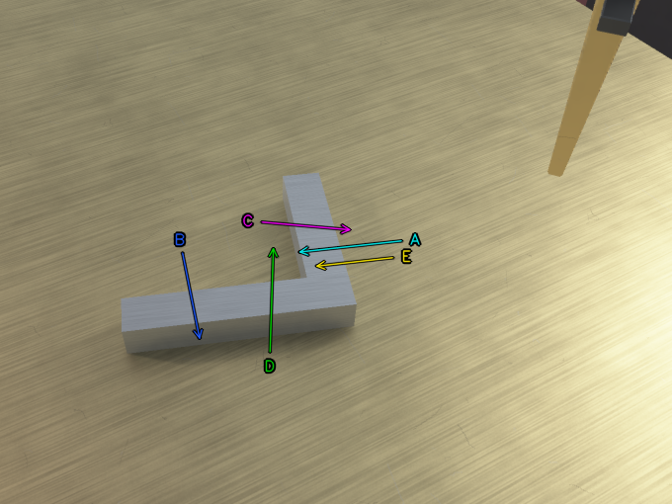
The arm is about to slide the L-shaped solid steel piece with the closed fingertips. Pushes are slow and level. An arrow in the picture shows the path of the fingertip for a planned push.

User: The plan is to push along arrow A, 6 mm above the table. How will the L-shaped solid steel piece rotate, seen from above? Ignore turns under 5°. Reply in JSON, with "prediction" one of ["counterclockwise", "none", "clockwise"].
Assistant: {"prediction": "counterclockwise"}
